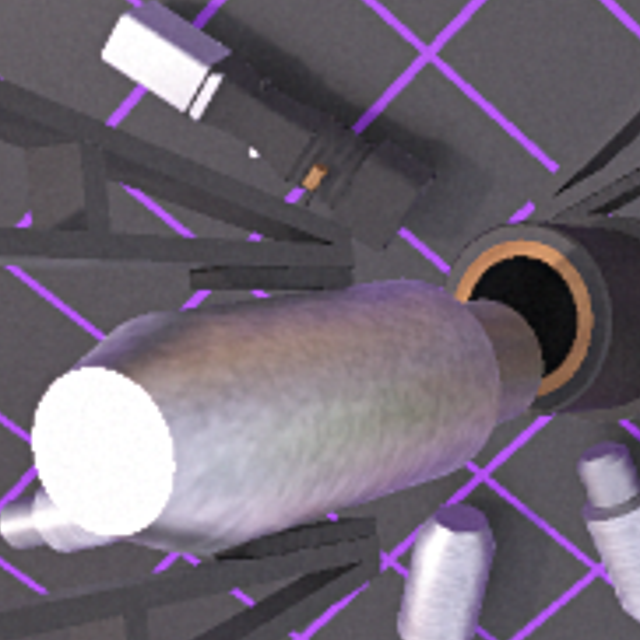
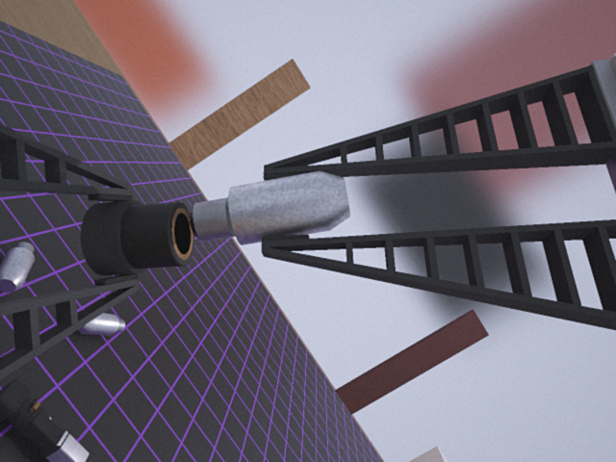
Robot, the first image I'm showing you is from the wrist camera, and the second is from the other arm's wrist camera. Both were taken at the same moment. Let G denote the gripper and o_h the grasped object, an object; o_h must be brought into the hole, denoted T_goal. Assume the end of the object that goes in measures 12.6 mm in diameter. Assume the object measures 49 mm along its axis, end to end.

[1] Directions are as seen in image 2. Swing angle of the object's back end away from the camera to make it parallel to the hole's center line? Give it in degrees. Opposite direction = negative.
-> -3
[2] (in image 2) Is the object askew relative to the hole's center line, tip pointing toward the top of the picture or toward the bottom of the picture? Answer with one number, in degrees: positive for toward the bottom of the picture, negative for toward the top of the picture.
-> 5
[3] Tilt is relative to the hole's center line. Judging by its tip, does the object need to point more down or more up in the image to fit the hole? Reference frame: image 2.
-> up
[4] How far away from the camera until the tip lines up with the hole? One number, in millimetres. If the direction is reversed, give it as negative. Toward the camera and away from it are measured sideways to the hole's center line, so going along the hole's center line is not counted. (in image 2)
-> -2.8
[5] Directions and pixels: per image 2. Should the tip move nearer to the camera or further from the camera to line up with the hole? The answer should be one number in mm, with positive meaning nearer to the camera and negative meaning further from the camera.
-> 2.8
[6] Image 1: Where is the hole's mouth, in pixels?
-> (521, 319)
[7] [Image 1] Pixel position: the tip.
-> (497, 359)
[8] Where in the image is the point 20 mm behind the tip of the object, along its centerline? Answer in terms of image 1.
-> (368, 389)
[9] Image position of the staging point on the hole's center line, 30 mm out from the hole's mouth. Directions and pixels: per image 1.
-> (318, 321)
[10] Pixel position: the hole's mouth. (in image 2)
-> (182, 233)
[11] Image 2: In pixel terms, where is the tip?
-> (194, 223)
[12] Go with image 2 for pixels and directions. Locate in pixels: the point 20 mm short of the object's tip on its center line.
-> (255, 212)
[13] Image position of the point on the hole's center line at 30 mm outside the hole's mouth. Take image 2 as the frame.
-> (276, 227)
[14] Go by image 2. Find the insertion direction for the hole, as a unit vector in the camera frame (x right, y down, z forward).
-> [-0.99, 0.07, 0.11]
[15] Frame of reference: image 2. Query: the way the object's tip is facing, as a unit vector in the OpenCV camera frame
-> [-0.98, 0.16, 0.07]
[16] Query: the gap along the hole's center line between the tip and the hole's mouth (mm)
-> 3.0
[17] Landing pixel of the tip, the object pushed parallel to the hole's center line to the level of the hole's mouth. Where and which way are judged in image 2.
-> (185, 224)
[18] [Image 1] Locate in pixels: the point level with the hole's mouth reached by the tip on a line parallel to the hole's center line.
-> (514, 358)
